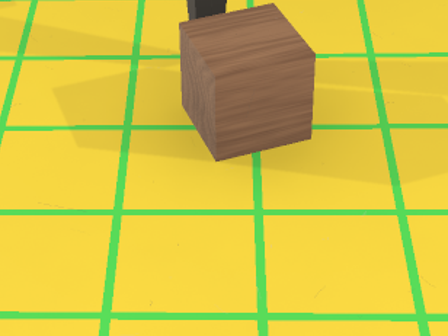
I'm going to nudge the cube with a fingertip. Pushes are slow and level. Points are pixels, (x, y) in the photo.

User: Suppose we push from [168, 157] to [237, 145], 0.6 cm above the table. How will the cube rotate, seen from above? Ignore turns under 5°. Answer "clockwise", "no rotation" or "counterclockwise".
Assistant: counterclockwise
